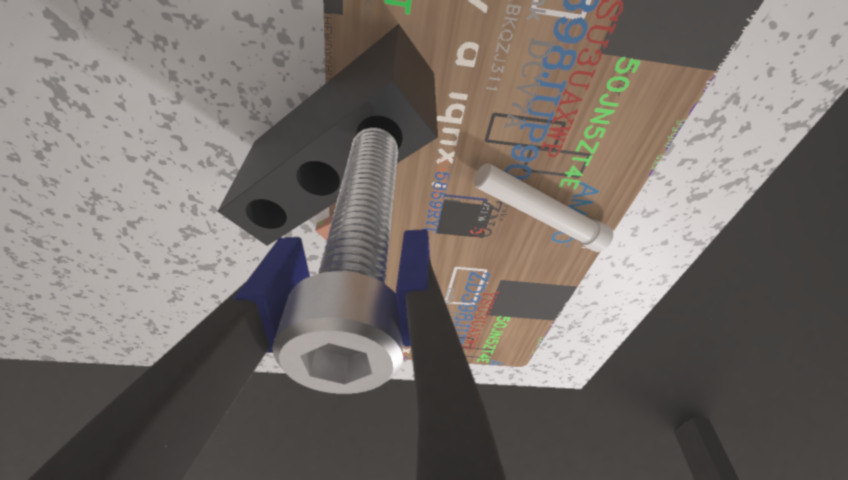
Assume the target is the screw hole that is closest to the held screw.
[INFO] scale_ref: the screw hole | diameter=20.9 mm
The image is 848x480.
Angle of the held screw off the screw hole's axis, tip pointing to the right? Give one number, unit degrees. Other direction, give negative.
0.9

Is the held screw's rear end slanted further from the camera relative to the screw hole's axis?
no

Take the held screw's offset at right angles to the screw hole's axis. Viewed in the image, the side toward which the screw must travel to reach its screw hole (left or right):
Right

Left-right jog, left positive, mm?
-1.1 mm
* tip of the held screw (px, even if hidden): (375, 147)
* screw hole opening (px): (379, 137)
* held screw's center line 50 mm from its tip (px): (362, 219)
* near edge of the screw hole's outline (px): (382, 115)
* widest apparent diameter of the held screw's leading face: 42 px
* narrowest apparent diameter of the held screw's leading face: 37 px
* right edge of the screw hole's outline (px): (402, 141)
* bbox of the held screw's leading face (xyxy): [354, 128, 396, 166]
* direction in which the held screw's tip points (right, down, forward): [0.00, -0.66, 0.75]
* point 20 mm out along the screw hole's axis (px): (375, 162)
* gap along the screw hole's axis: 7.3 mm
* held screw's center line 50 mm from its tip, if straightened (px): (364, 226)
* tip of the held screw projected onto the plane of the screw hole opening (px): (376, 139)
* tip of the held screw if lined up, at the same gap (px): (378, 146)
